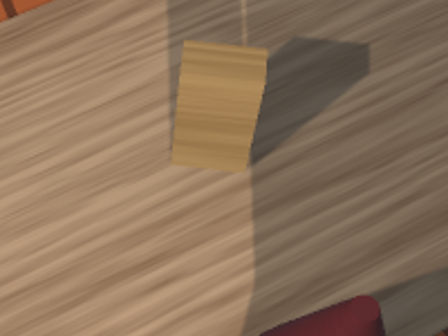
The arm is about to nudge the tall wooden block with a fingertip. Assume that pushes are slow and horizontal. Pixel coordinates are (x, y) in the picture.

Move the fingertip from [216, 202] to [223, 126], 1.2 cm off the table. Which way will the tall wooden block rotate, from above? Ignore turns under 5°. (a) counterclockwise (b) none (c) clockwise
a
